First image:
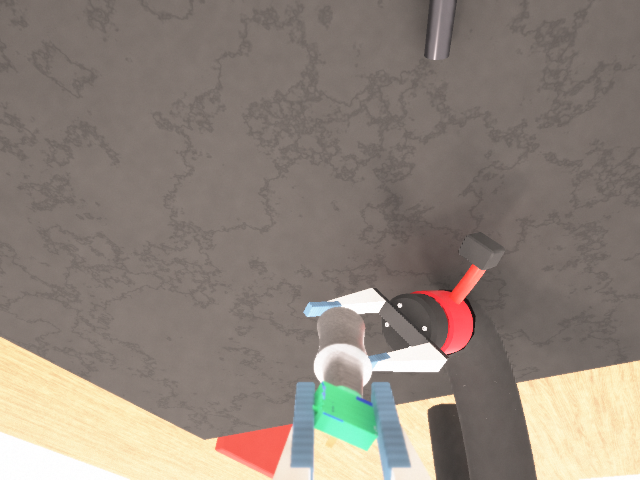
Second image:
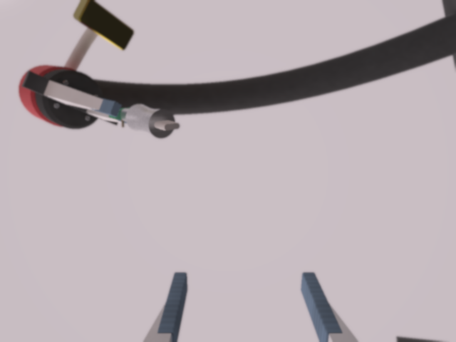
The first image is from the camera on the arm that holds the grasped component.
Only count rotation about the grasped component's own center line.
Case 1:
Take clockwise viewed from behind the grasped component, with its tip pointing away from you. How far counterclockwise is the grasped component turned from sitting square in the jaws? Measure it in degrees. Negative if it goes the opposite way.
-27
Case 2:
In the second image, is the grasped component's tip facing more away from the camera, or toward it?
toward
